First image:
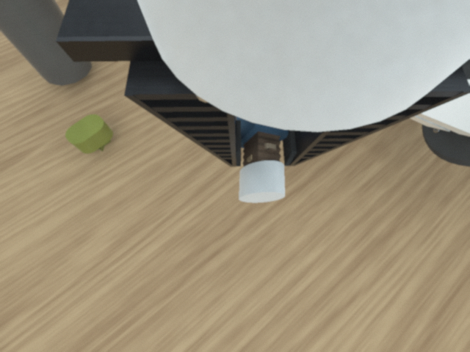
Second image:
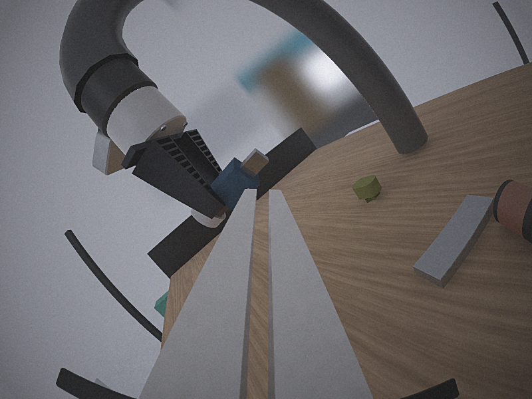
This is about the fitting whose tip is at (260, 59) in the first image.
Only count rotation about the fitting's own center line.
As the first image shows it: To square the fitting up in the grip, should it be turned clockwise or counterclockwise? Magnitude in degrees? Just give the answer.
counterclockwise, 21.8°
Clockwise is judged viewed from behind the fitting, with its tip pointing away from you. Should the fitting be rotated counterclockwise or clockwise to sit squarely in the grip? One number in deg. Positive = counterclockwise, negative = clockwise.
+21.8
